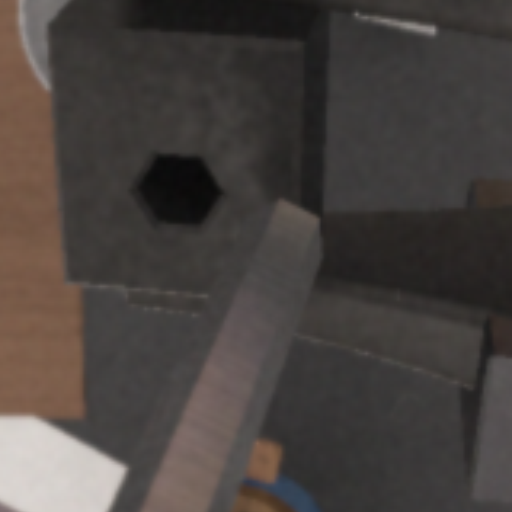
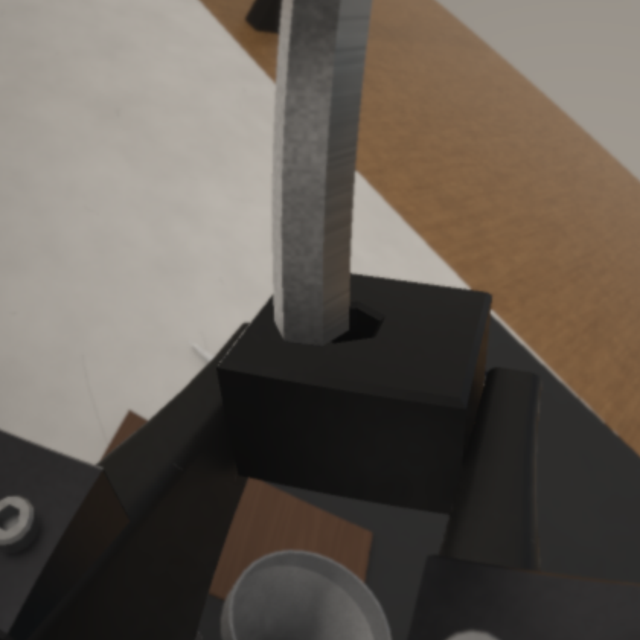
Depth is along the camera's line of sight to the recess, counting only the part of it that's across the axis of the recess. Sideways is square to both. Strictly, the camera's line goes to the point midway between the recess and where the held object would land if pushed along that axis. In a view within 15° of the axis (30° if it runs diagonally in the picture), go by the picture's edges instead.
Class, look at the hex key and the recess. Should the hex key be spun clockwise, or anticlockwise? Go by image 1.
anticlockwise
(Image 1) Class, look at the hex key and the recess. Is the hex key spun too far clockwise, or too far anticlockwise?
clockwise
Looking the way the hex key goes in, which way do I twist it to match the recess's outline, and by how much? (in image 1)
Counterclockwise, 23°
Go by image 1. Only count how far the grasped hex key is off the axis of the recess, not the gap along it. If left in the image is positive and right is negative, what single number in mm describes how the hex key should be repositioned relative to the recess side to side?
+10 mm
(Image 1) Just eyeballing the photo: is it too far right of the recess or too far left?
It's too far right.
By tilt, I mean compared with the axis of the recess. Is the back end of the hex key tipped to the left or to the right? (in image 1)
left
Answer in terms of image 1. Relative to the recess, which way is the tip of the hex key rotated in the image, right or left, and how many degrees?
Right, 2 degrees
